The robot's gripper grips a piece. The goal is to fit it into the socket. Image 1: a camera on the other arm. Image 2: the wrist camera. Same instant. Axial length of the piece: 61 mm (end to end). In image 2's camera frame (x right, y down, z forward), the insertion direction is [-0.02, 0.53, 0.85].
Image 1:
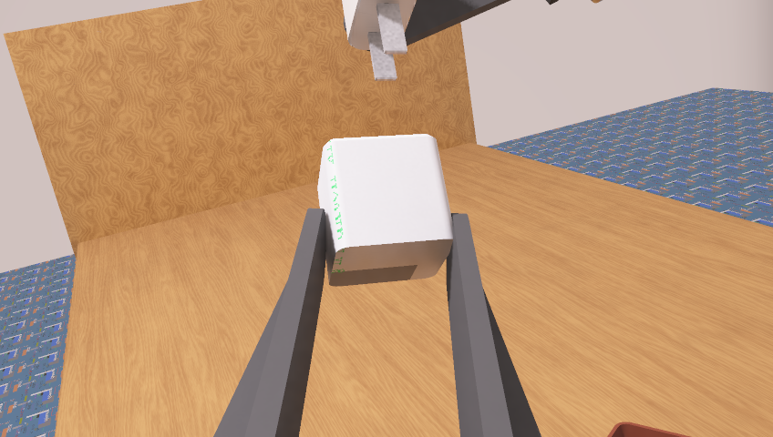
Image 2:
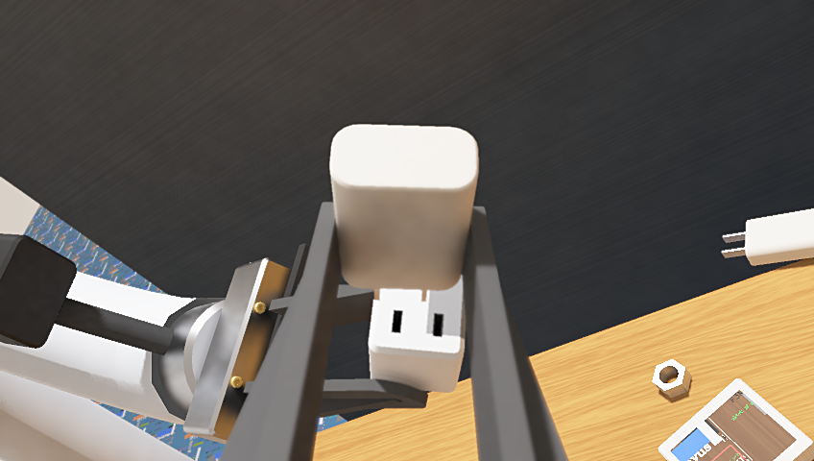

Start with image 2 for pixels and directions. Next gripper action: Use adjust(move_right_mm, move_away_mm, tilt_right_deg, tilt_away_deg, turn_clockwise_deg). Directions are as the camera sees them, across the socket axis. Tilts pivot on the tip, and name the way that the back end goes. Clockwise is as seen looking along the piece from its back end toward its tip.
adjust(5.4, 3.1, 0, 0, 4)
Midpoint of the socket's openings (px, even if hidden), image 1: [390, 159]
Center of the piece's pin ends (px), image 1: [391, 67]
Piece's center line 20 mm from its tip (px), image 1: [380, 10]
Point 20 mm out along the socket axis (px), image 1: [380, 97]
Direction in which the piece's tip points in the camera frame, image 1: [0.14, 0.91, -0.38]
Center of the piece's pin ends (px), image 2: [400, 291]
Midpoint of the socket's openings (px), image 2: [417, 323]
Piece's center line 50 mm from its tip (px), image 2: [403, 187]
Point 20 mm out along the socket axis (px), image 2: [419, 293]
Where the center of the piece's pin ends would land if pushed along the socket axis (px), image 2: [399, 331]
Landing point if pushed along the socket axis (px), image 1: [405, 148]
